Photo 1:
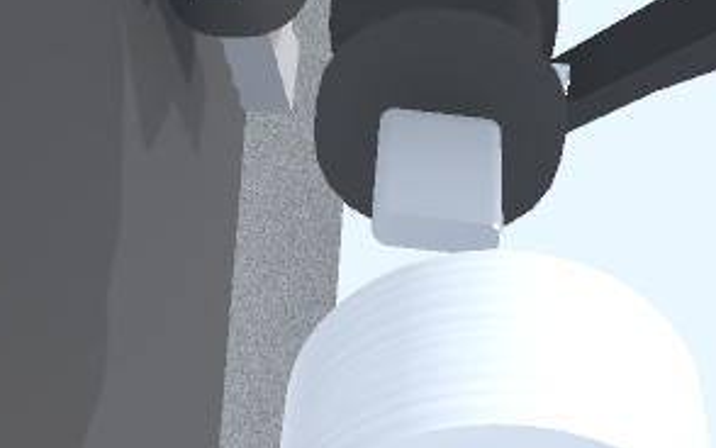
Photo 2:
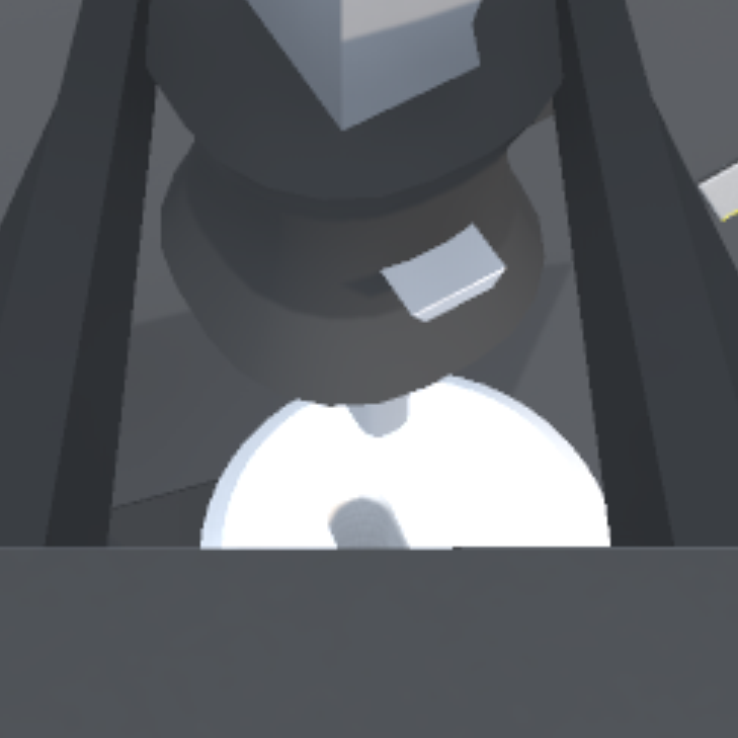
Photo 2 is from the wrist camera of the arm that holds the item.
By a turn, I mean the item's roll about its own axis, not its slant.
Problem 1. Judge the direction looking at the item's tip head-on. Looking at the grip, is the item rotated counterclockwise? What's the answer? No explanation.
No
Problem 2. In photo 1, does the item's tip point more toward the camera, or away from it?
Toward
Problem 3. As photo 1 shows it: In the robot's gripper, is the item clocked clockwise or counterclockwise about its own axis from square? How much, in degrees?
30.1° clockwise
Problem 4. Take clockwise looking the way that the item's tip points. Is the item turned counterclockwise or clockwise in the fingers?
Counterclockwise
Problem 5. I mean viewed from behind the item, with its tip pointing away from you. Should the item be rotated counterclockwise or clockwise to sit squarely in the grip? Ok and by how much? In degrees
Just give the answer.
30.1° clockwise
